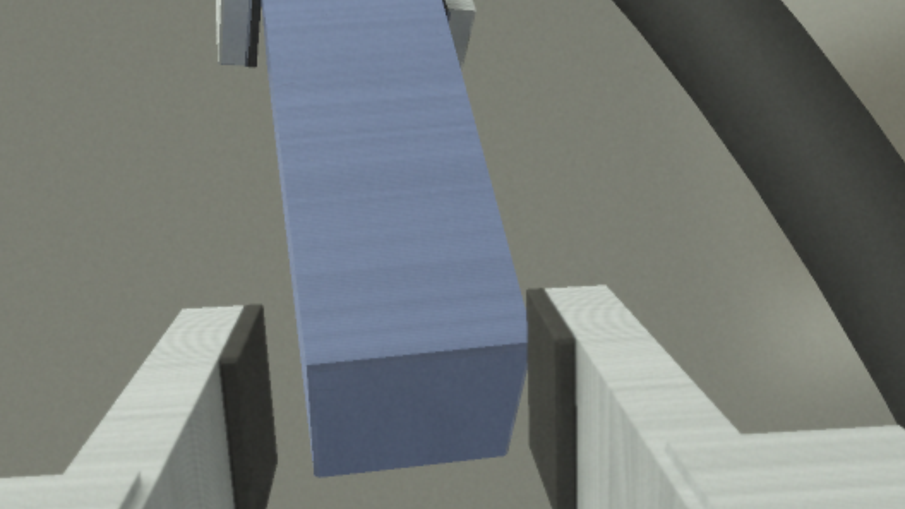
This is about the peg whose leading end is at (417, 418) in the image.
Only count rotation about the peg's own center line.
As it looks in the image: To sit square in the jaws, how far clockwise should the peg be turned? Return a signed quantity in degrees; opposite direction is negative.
8

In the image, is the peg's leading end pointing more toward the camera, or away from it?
Toward
